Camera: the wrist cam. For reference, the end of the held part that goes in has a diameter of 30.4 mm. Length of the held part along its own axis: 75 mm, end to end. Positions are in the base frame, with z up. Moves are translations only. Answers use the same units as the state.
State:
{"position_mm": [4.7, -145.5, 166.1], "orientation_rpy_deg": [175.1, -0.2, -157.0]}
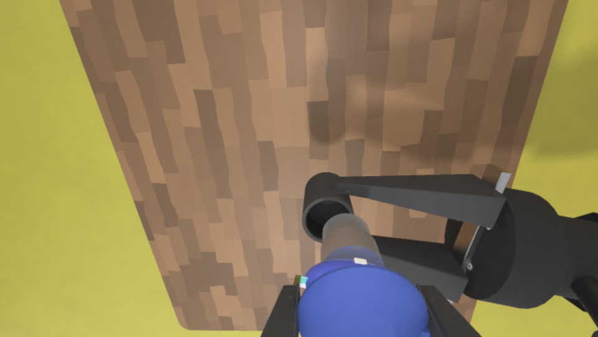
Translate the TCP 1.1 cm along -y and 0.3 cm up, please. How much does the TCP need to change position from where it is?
[0.0, -11.0, 3.0]
